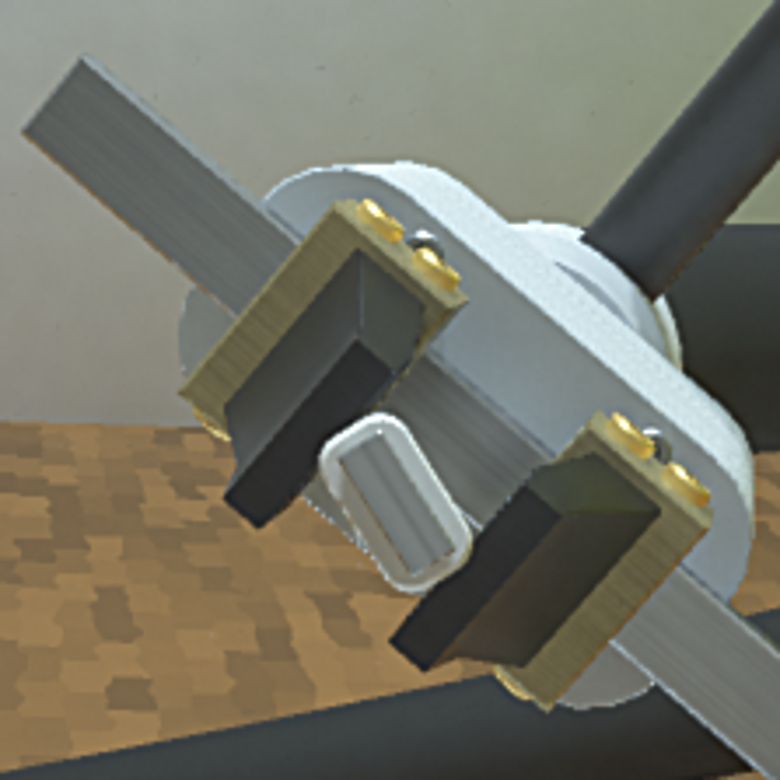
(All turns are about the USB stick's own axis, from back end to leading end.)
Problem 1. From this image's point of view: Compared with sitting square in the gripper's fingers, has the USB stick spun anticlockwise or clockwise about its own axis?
Clockwise
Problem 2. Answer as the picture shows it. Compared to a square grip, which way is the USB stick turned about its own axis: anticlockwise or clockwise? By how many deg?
Clockwise, 17°
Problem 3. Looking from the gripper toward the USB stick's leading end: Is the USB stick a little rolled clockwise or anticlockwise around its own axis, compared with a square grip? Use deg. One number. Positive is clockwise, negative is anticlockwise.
-17
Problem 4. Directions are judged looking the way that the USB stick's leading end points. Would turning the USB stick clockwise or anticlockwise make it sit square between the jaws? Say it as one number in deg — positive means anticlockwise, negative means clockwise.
-17
